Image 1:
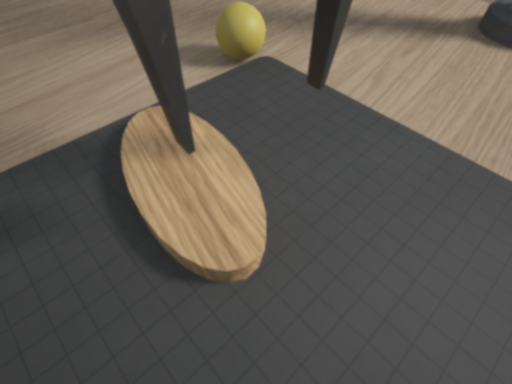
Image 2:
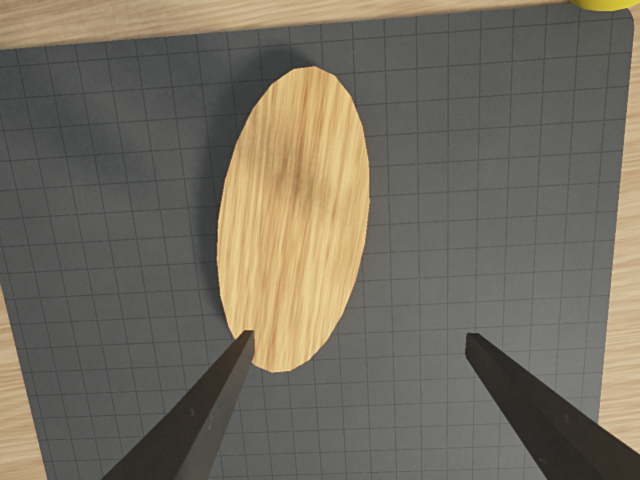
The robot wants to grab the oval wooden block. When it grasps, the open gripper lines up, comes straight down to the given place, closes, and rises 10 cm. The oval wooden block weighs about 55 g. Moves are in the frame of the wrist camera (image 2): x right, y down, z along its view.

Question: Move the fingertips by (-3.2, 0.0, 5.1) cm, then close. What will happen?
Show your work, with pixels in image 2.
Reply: Open fingertips: (207, 311) and (355, 312)
Their height above the table: 0.8 cm
Way in: clear.
The fingers overlap it by 0.5 cm from their tips.
Width at the pads: 5.5 cm
Once gripped, the pads press on it about 15° from head-on.
Weight: about 55 g
Center of mass: (293, 229), 4.0 cm horizontally from the middle of where it's gripped
The pads can hold that.
Answer: It's held firmly, and lifts cleanly.

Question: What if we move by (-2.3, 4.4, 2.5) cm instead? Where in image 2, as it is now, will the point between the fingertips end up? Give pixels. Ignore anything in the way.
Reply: (295, 432)
